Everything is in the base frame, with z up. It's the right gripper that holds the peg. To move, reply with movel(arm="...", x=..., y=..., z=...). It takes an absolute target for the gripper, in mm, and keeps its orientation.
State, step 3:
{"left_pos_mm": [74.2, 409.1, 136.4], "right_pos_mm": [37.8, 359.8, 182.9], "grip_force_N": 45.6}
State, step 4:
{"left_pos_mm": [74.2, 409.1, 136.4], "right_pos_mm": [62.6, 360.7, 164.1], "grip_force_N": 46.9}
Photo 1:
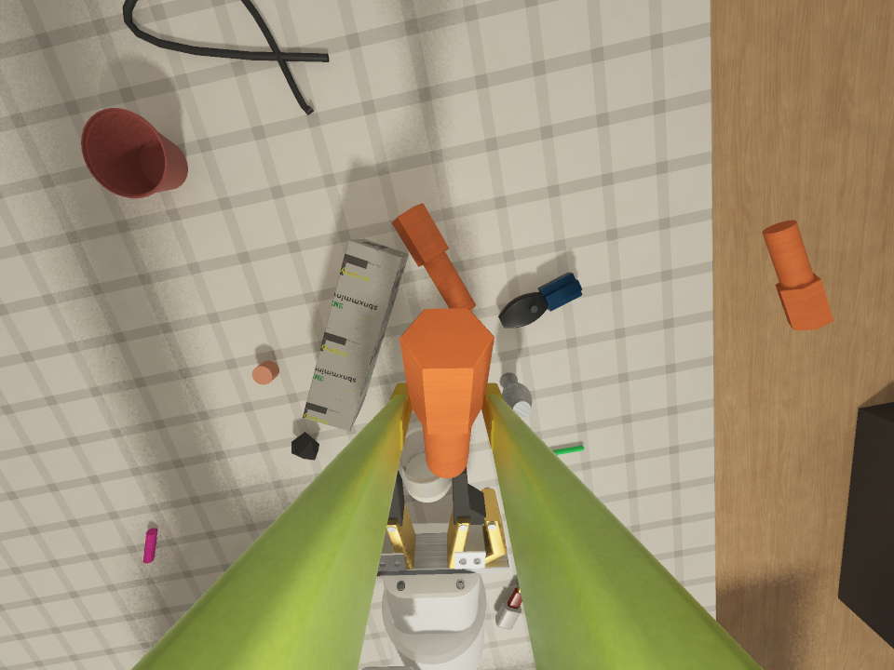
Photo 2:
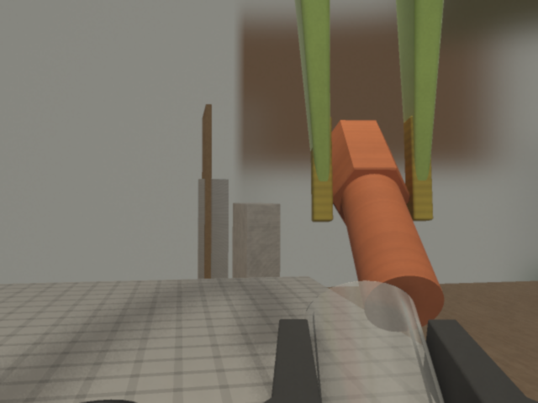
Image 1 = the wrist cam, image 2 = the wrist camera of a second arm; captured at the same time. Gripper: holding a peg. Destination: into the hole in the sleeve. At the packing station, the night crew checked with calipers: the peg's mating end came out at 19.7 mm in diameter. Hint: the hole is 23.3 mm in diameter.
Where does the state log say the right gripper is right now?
[62.6, 360.7, 164.1]
